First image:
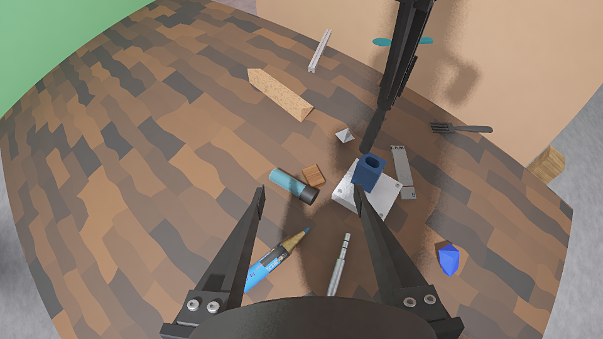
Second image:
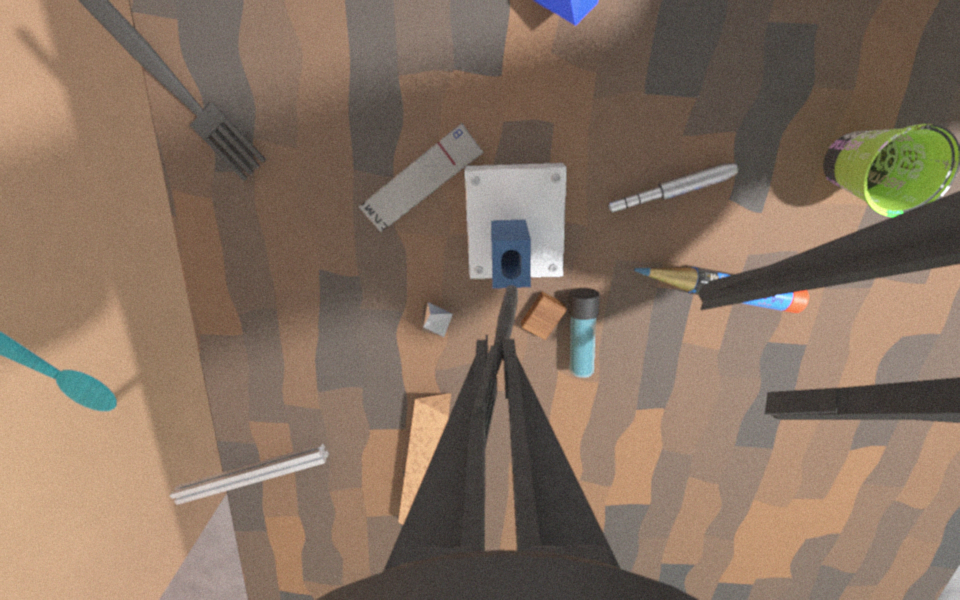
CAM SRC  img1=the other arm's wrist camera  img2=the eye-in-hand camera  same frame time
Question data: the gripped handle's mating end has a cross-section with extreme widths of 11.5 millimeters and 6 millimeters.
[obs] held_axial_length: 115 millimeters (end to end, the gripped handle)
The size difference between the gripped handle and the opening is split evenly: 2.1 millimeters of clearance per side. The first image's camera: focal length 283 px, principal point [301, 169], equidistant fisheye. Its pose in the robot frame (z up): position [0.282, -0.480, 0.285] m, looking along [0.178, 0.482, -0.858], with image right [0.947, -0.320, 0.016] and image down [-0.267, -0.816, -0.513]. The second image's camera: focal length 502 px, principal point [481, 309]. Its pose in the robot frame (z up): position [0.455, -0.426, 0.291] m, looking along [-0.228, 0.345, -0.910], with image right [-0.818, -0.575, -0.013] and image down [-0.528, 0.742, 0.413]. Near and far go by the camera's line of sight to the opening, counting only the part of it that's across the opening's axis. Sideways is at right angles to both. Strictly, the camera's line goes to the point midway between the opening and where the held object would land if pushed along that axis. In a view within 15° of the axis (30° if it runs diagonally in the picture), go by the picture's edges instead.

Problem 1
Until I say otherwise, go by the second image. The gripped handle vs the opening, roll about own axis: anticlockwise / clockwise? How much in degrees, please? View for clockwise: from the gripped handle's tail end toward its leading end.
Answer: 0 degrees

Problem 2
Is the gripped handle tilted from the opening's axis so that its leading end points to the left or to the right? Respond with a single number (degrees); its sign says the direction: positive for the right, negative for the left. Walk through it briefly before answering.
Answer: Leading end at [512, 293]
50 mm back along its center line: [502, 336]
If it were straight, that would be at [517, 341]
The difference has a component of 14.9 px to the left
At about 2.49 px/mm, that's 14.9 / 2.49 = 6.0 mm
Its tail end leans asin(6.0 / 50) = 7° that way, so its leading end points to the right
Answer: 7

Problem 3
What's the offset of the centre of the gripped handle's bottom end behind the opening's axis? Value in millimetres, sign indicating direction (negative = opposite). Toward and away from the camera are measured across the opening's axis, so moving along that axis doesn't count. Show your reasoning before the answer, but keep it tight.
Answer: The second image: leading end at [512, 293], opening at [511, 264]
The first image: leading end at [362, 152], opening at [372, 162]
Let g be the gap along the axis, d the offset away from the second image's camera, and s the offset to the right in the second image
s ≈ -1.2 mm
In the second image it looks 14.0 mm out along the axis: 0.33 g + 0.94 d + 0.01 s = 14.0
In the first image it looks 5.3 mm out along the axis: 0.58 g + 0.03 d - 0.81 s = 5.3
Solving: g = 6.8 mm, d = 12.5 mm
Answer: 12.5
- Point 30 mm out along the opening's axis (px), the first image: [379, 144]
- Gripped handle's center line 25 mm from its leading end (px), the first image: [370, 135]
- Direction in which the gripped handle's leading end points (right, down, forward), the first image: [-0.12, 0.58, 0.81]
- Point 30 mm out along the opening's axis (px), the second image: [514, 287]
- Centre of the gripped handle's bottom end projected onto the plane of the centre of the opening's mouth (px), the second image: [511, 288]
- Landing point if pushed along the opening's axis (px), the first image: [361, 156]

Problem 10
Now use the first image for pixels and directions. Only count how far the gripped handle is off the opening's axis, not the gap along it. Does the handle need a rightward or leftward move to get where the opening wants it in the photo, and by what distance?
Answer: Rightward, 12.3 mm

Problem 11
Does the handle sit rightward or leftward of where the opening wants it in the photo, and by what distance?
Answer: Leftward, 12.3 mm
